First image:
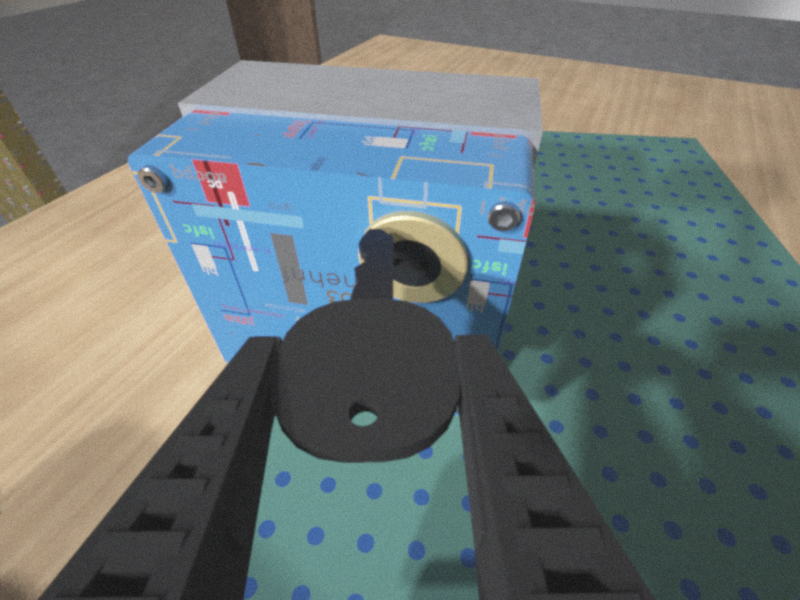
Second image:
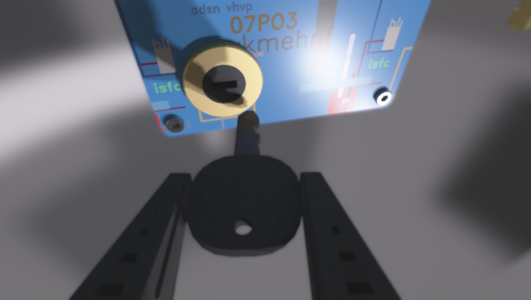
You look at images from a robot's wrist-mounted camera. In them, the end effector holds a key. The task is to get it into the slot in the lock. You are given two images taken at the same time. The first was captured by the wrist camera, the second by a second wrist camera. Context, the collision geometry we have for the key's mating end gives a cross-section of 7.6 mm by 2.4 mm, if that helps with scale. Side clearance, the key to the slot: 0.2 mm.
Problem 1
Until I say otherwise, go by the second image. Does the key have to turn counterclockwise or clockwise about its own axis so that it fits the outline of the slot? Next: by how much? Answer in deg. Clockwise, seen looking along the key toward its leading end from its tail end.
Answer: 0.0°
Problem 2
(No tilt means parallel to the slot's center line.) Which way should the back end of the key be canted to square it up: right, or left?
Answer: It should be canted right.
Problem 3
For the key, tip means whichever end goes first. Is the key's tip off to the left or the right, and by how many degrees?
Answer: The right, 11.7°
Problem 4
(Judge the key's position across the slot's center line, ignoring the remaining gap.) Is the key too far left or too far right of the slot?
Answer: right
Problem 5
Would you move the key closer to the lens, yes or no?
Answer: Yes
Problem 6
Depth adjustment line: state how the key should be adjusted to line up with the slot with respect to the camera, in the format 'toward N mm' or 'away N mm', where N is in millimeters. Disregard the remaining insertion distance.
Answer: toward 11 mm
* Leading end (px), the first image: (375, 233)
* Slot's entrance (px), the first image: (411, 264)
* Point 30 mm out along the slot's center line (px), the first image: (381, 372)
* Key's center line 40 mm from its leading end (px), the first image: (365, 401)
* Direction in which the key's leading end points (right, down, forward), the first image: [-0.01, -0.70, 0.71]
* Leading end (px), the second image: (250, 113)
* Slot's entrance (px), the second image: (224, 85)
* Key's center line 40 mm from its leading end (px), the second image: (244, 219)
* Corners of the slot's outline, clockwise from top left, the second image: (210, 82), (236, 79), (237, 87), (212, 90)
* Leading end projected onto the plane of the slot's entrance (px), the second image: (248, 108)
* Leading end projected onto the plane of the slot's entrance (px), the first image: (378, 224)
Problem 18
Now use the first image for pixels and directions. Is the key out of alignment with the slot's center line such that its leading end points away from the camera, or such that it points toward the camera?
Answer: Away
